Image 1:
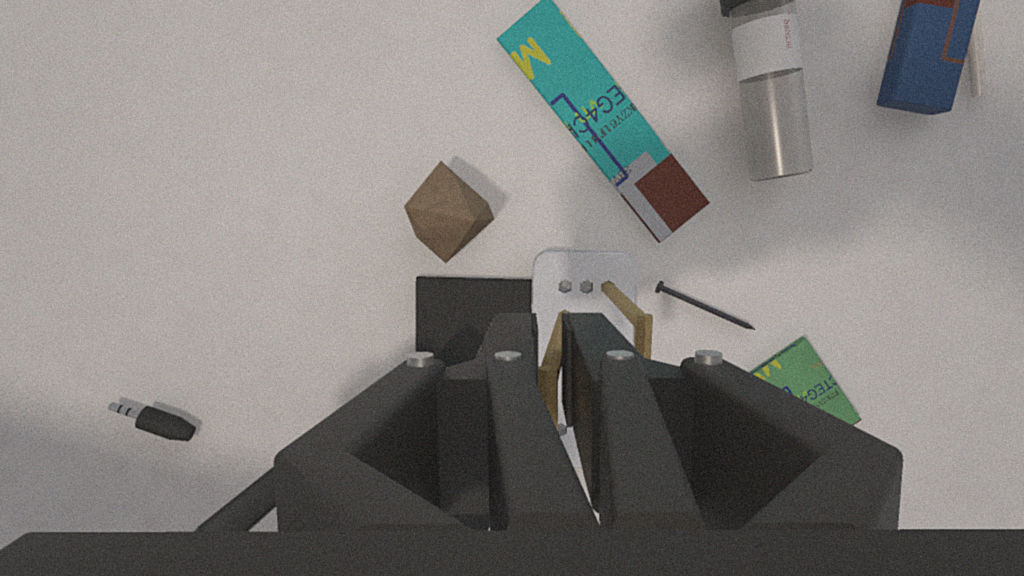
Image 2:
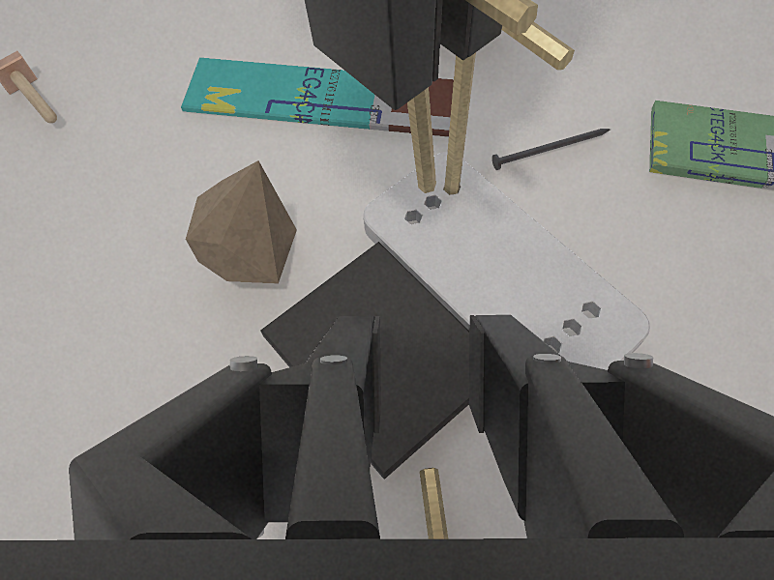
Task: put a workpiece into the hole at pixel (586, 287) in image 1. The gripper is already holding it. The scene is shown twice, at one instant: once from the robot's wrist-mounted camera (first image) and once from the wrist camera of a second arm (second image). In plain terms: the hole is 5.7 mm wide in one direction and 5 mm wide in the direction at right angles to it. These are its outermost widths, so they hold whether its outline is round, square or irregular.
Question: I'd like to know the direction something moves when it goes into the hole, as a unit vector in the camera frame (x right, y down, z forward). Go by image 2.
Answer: [0.03, 0.45, 0.89]
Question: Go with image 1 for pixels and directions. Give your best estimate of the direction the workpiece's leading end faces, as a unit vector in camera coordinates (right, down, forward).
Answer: [0.13, -0.14, 0.98]
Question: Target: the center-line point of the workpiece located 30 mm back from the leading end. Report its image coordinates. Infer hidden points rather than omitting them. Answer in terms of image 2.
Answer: (420, 119)
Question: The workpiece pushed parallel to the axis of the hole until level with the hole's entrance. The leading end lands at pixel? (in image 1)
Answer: (560, 304)
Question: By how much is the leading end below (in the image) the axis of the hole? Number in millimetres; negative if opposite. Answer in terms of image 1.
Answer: 6.9
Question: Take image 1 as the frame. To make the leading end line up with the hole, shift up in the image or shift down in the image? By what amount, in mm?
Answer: Up, 6.9 mm
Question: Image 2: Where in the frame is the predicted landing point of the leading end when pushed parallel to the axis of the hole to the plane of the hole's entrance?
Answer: (425, 234)
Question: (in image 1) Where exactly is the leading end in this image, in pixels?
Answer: (564, 316)
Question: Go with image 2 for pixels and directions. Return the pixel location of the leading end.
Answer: (427, 186)
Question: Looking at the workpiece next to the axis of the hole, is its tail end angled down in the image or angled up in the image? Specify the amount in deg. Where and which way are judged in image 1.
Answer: 0 degrees
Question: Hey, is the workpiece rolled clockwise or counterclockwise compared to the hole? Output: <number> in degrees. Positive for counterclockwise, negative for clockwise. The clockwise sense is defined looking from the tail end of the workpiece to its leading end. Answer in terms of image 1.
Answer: 2
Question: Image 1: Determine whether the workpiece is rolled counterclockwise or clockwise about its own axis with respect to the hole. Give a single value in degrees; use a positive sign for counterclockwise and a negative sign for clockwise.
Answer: 2
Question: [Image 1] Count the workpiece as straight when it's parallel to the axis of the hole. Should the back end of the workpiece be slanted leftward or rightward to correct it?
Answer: It should be slanted rightward.
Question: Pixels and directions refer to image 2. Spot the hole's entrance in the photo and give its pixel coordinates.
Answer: (433, 202)
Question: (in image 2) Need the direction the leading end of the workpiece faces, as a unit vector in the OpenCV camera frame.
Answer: [0.11, 0.38, 0.92]
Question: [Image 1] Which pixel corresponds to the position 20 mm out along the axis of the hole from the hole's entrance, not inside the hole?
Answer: (592, 294)
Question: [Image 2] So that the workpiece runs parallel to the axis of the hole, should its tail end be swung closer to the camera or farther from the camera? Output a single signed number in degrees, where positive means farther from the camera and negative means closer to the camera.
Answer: 5
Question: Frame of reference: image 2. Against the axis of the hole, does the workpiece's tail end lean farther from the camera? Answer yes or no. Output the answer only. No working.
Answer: No
